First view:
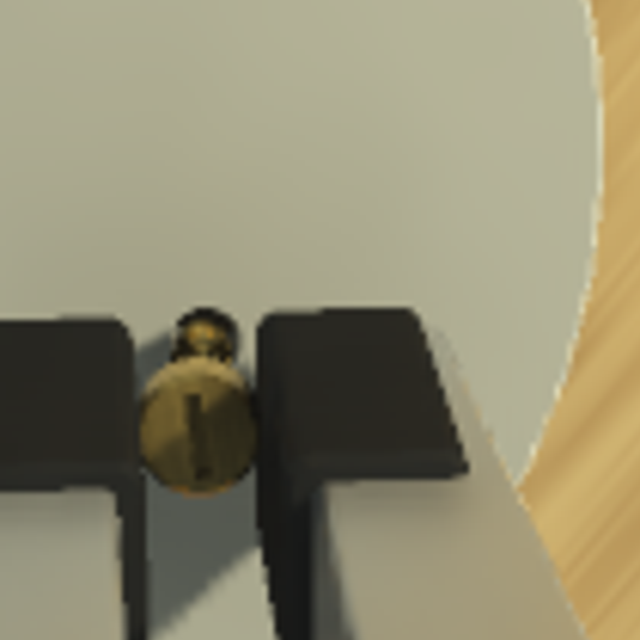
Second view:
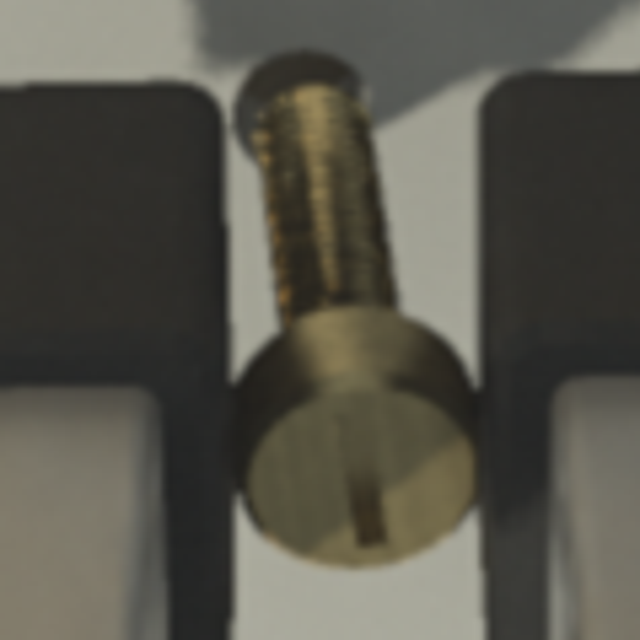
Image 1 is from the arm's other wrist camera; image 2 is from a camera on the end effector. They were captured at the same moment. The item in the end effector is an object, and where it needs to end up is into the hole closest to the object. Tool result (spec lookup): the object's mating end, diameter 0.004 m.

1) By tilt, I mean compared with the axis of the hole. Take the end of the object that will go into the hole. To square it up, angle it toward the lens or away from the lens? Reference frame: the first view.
Toward the lens

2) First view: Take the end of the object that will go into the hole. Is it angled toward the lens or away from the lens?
Away from the lens
